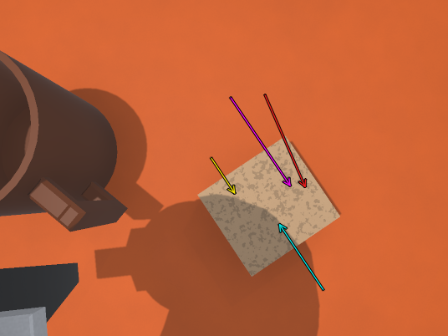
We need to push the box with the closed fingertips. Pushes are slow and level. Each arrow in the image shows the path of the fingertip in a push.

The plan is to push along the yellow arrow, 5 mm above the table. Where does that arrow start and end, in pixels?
From (211, 158) to (234, 192)

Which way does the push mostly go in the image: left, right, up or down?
down

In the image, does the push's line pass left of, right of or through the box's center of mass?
Left of it

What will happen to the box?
It slides, and turns counterclockwise by about 15° (seen from above).
